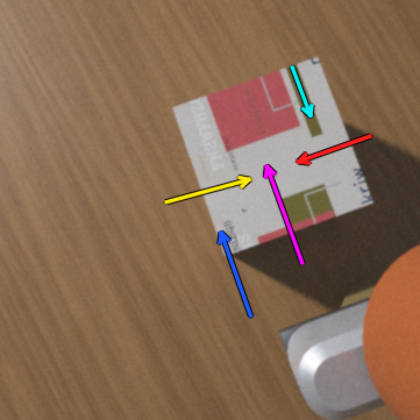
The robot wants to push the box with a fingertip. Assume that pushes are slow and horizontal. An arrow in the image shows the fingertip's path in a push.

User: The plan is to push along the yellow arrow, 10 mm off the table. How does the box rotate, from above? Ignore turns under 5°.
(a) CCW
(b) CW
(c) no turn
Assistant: c
